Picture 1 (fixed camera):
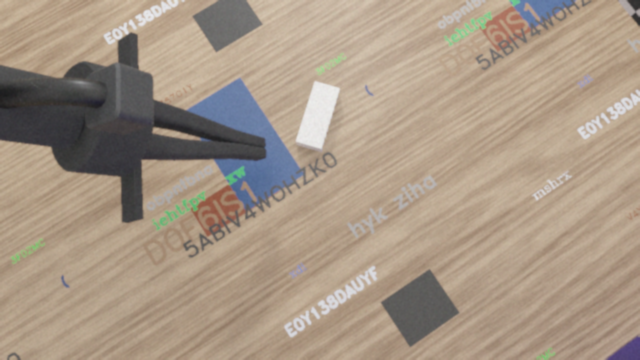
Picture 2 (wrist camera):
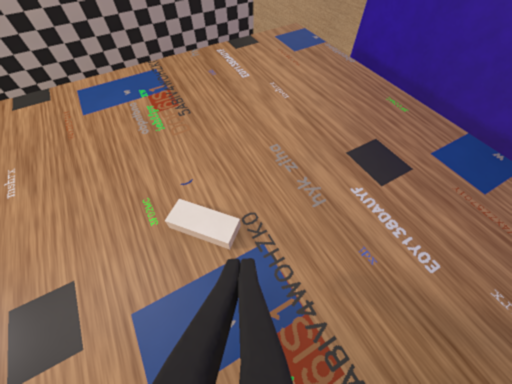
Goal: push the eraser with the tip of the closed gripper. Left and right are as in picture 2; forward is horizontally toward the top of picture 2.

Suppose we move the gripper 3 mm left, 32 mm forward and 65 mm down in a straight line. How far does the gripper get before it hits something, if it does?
About 45 mm
